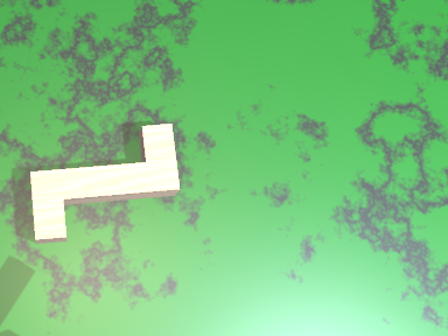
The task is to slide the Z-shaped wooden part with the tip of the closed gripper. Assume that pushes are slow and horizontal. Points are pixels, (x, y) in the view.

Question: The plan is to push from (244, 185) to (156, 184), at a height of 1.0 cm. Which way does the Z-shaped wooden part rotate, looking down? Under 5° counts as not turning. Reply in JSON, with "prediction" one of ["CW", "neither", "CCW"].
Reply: {"prediction": "neither"}
